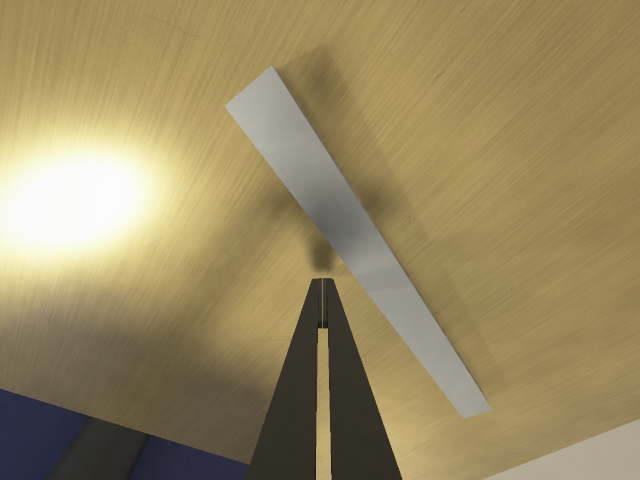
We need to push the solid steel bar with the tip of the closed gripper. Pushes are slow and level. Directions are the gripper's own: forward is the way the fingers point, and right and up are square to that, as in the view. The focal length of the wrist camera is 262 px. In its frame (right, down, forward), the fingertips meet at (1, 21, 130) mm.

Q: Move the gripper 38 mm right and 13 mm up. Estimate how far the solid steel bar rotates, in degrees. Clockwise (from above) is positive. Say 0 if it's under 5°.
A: 13

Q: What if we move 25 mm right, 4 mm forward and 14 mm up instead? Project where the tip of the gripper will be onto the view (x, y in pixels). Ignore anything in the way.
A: (374, 252)
